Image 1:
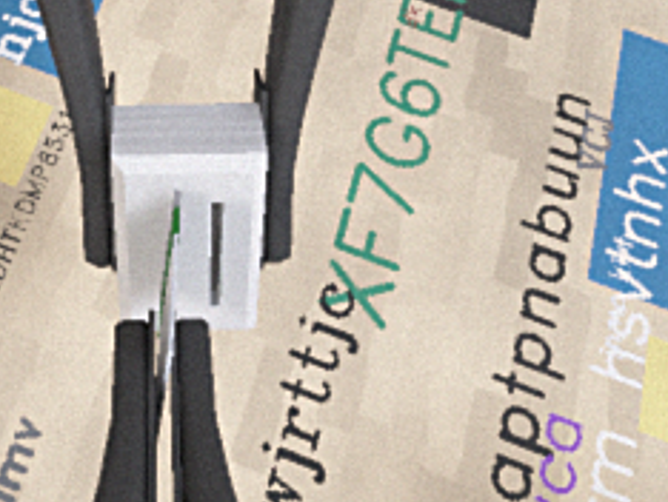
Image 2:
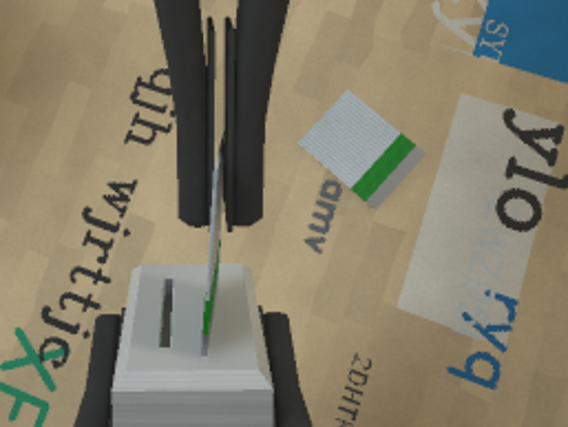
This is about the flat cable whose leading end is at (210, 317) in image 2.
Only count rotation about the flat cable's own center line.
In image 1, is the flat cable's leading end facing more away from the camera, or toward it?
Away
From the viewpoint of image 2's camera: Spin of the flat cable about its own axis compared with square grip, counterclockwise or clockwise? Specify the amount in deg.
6° clockwise
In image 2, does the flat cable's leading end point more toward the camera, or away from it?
Away
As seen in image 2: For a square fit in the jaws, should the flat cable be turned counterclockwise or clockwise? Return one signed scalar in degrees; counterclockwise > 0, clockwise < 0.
6
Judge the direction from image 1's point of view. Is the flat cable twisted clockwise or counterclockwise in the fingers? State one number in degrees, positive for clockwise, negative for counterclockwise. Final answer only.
6
